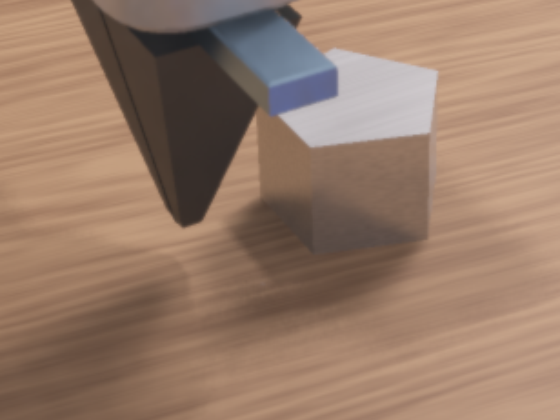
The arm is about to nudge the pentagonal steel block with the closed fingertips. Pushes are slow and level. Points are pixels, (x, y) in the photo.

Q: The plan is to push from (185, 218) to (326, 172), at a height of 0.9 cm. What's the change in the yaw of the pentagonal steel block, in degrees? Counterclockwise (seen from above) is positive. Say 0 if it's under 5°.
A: 0
